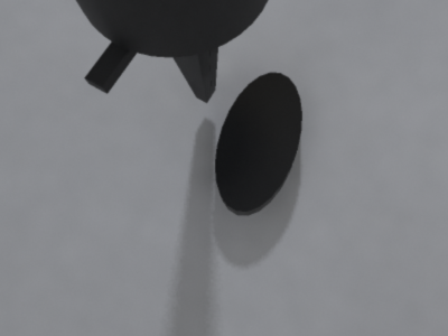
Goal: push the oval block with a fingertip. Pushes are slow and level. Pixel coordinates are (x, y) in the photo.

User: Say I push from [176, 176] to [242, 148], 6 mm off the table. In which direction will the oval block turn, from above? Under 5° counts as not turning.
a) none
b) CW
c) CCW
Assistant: a
